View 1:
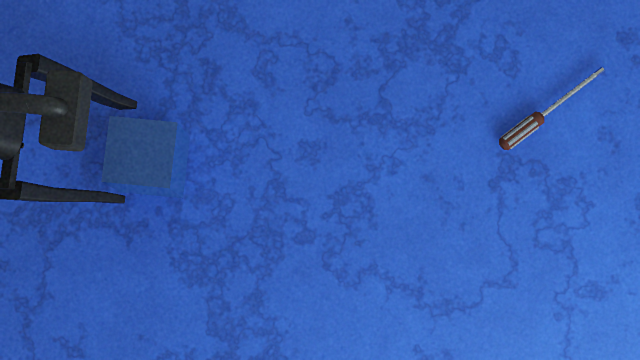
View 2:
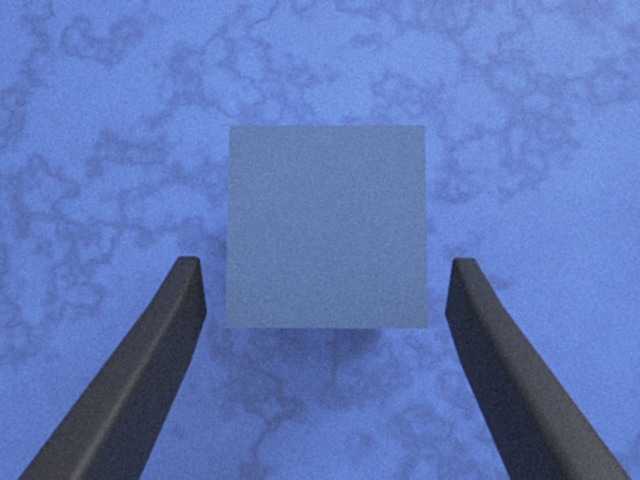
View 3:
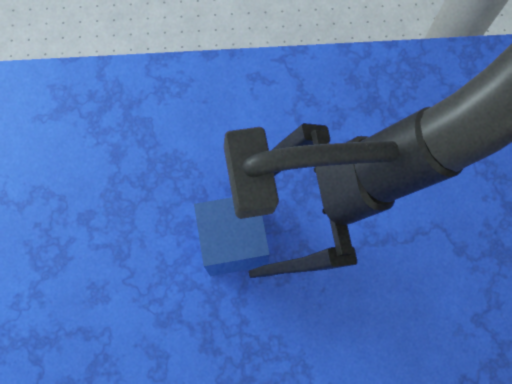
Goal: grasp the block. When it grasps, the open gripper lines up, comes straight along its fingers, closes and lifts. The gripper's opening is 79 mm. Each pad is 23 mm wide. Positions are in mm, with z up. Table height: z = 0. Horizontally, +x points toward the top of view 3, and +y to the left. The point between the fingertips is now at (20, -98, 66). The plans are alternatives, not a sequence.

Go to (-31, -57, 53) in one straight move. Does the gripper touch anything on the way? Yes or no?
Yes

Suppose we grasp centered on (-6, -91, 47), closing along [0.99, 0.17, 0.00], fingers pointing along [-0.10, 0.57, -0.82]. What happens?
A finger hits the block on the way in.

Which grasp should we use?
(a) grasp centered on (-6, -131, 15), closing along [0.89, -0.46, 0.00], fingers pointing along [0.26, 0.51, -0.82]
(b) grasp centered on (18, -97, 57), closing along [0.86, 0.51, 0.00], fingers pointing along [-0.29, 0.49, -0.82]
(b)

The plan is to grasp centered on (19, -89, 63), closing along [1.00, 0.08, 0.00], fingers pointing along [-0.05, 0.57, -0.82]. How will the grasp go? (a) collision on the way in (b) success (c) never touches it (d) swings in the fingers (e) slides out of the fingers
b

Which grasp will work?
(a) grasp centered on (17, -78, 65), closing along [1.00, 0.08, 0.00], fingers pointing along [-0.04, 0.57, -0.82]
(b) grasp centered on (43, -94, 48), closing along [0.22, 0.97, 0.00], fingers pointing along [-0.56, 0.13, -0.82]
(a)

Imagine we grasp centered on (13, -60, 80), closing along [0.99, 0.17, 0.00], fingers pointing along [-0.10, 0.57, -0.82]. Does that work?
Yes.
